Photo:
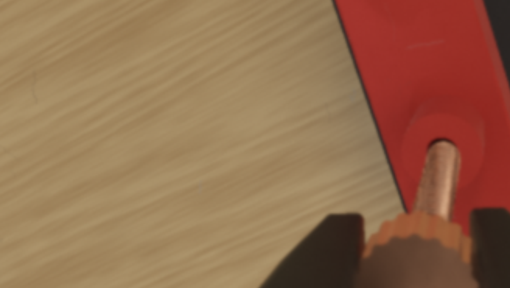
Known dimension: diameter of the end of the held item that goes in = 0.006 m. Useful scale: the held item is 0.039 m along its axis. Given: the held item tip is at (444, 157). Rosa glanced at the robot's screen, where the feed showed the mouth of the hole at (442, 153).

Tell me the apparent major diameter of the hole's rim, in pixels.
33
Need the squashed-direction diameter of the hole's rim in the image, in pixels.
31
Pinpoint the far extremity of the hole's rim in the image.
(438, 168)
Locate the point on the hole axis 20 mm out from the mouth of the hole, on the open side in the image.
(431, 197)
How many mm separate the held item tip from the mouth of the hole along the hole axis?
14.7 mm
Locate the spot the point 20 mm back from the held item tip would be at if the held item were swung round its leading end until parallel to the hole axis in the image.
(431, 209)
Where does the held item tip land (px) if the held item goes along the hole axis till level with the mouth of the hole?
(450, 129)
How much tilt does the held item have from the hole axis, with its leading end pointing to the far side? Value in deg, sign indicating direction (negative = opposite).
-1
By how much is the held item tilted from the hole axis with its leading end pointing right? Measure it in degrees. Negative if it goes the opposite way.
-1
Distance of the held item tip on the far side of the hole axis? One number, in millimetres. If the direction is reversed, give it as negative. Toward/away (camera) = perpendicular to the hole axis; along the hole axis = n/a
-5.3
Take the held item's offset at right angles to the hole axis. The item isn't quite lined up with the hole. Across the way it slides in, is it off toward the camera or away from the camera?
toward
